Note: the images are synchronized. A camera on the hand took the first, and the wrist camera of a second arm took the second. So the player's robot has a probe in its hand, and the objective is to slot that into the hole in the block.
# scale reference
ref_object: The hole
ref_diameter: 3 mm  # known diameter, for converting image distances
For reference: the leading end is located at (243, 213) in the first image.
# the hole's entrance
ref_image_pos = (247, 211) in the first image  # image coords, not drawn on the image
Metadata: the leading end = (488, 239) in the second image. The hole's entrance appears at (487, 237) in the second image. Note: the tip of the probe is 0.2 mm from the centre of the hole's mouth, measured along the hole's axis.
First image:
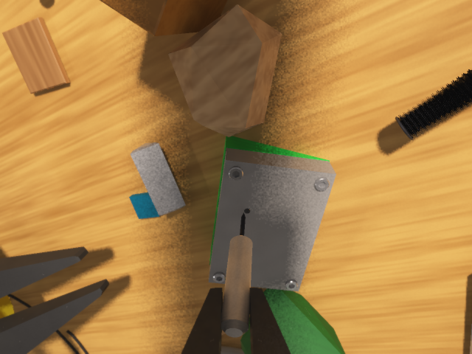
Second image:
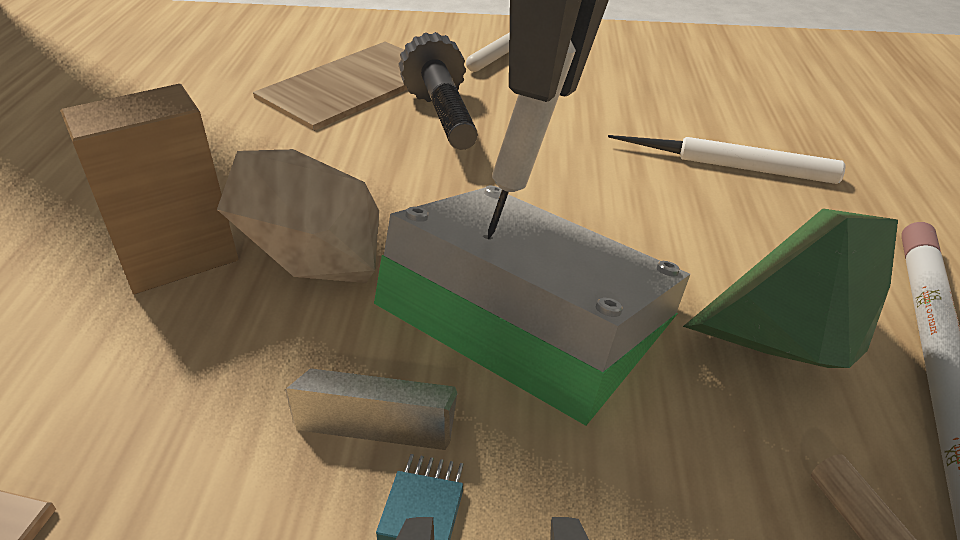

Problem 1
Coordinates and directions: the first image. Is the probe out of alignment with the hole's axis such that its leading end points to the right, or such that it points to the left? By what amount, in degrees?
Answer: 5 degrees right

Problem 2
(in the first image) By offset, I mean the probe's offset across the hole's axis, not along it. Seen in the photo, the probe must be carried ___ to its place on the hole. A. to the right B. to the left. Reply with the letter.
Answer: A

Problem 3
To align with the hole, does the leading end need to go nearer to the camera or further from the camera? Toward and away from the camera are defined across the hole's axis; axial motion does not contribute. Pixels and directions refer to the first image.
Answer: nearer

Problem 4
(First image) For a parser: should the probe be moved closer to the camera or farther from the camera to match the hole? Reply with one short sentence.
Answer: It should be moved closer to the camera.

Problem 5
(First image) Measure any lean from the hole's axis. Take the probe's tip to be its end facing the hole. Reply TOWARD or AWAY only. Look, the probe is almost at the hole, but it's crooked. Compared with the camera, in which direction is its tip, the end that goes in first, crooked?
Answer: TOWARD

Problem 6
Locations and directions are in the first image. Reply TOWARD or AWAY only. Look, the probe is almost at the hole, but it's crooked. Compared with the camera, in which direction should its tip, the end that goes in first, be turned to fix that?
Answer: AWAY
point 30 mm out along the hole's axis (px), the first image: (249, 252)
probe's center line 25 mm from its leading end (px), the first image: (240, 252)
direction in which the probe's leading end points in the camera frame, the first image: [0.07, -0.59, 0.80]
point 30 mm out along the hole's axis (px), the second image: (509, 138)
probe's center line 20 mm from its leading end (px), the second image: (509, 179)
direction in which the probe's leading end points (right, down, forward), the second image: [-0.29, 0.80, 0.53]
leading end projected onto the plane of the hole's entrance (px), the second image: (488, 239)
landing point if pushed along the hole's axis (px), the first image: (243, 212)

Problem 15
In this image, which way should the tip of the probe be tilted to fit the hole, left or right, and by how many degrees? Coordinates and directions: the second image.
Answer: Right, 6 degrees
